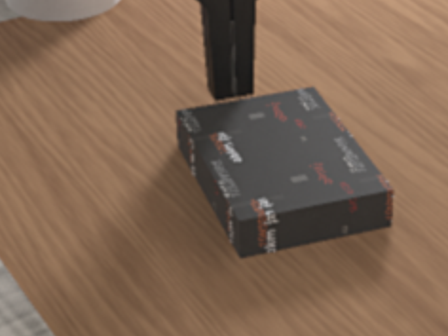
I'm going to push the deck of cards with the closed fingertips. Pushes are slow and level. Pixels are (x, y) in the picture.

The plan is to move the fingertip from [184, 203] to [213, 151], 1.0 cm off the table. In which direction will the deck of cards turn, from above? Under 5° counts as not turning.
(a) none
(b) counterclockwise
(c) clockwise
c
